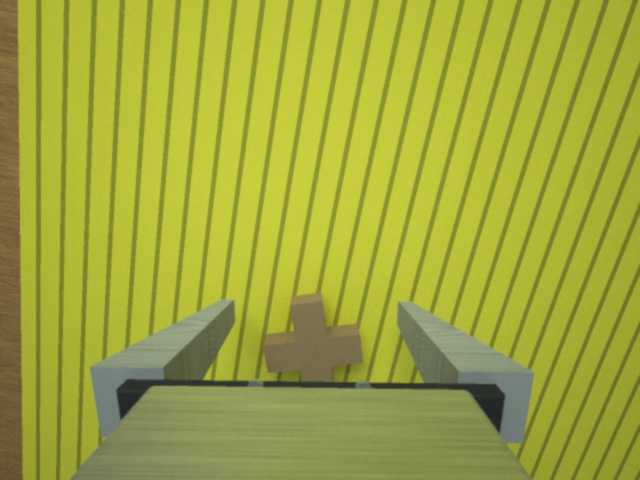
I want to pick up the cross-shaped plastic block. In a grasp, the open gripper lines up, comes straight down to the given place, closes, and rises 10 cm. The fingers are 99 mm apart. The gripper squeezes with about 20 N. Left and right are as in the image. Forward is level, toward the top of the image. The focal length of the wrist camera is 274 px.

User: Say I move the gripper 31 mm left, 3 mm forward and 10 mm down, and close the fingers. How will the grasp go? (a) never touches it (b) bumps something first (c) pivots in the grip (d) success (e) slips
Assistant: e

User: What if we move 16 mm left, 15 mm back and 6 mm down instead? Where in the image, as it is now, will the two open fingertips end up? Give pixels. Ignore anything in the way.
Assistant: (214, 327) and (368, 329)
